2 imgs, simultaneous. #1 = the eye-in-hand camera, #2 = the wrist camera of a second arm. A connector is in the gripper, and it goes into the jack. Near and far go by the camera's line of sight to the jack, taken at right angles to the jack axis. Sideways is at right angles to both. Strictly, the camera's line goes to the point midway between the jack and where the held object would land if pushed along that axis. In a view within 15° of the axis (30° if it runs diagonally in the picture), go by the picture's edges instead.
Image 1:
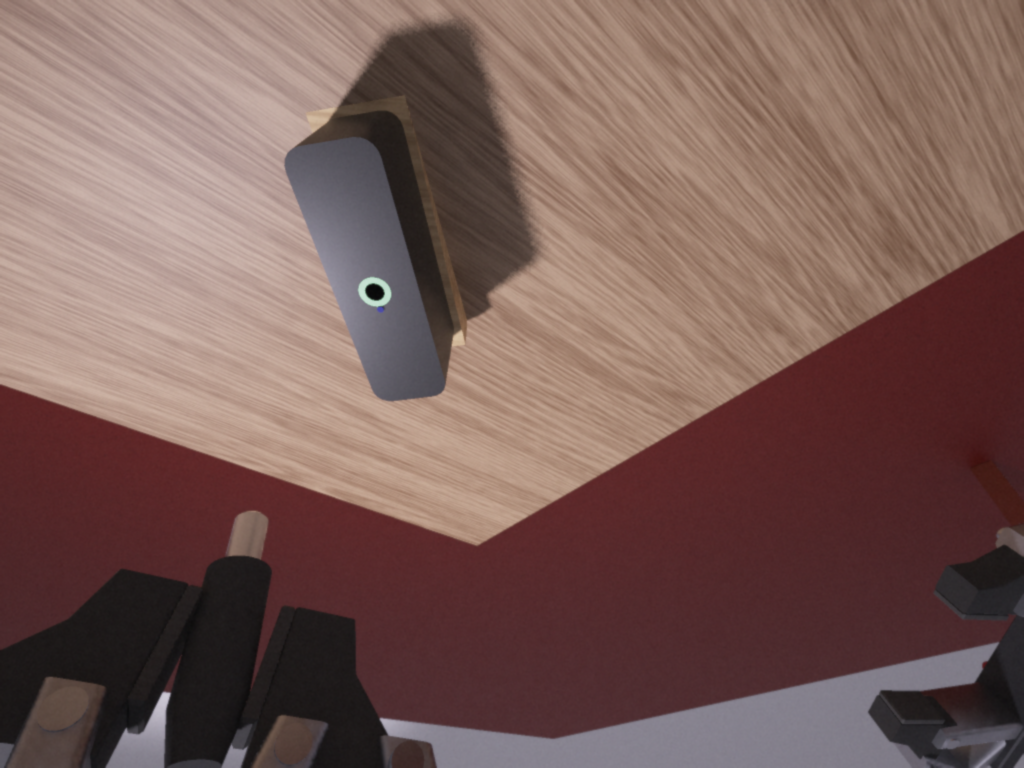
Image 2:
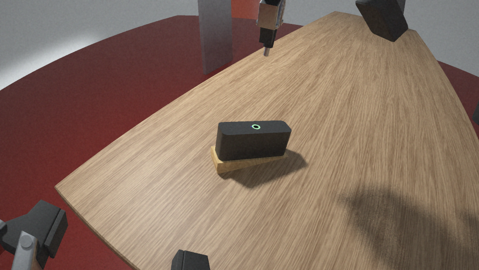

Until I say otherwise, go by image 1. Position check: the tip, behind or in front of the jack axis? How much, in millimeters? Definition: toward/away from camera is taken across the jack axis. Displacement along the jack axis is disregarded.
behind, 6.5 mm
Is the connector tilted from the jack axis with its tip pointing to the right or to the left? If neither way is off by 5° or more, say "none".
left
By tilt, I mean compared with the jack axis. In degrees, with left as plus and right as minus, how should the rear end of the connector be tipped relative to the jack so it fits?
+10°
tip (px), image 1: (252, 517)
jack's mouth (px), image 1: (374, 292)
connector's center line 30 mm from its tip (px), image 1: (209, 698)
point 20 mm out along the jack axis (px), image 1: (359, 327)
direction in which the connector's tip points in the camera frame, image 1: [-0.18, -0.62, 0.76]
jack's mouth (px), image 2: (256, 126)
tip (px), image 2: (265, 55)
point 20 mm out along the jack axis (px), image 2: (259, 111)
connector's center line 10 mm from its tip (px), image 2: (267, 46)
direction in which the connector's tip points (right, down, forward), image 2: [-0.14, 0.70, 0.70]
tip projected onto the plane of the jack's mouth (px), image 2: (251, 123)
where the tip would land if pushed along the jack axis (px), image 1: (355, 303)
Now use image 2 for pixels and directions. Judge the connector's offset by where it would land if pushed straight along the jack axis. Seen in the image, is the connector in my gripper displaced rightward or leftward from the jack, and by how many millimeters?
Leftward, 5.7 mm
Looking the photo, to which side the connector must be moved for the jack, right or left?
Right
